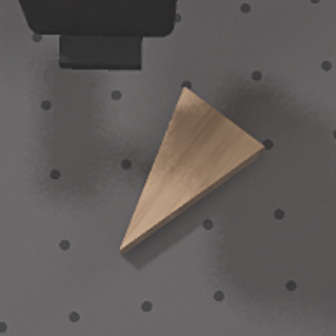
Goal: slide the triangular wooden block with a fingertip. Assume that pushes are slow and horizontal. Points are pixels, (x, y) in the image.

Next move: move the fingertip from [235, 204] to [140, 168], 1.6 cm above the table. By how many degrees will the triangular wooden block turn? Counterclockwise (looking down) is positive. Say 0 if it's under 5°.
-37
